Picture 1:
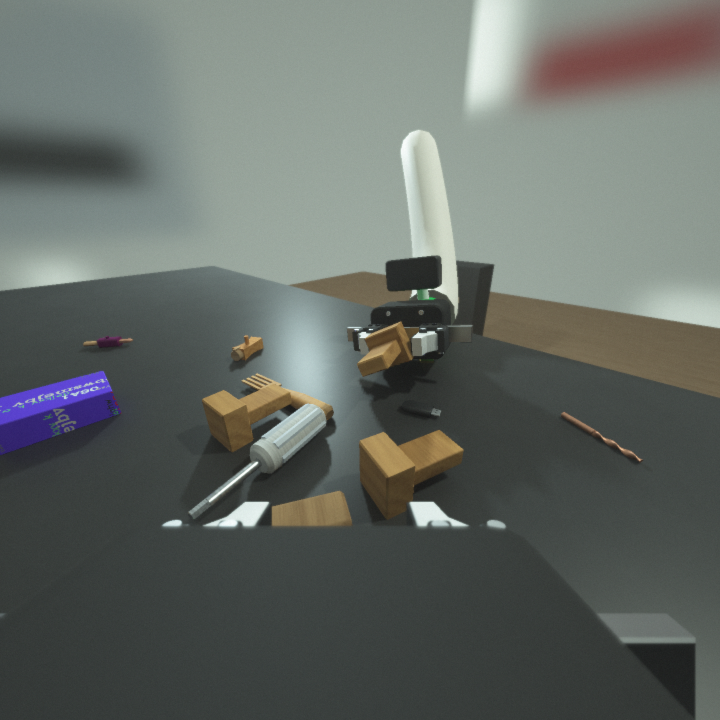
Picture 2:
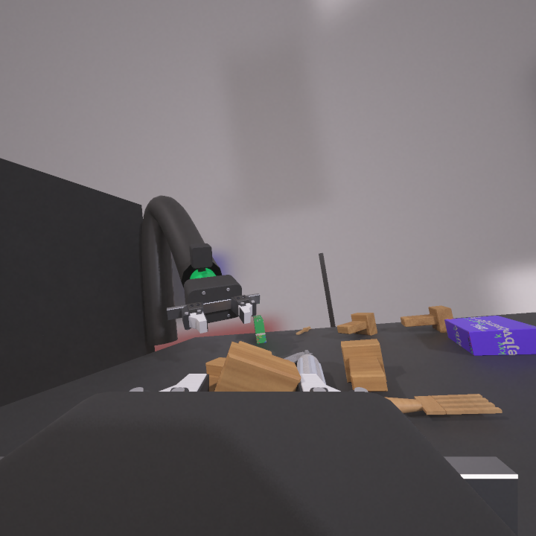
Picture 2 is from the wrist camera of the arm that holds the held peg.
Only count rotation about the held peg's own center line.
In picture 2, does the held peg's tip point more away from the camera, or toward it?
away

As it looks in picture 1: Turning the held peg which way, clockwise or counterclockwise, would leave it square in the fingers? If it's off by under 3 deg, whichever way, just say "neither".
clockwise

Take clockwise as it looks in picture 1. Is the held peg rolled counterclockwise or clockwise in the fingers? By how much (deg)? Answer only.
counterclockwise, 20 deg
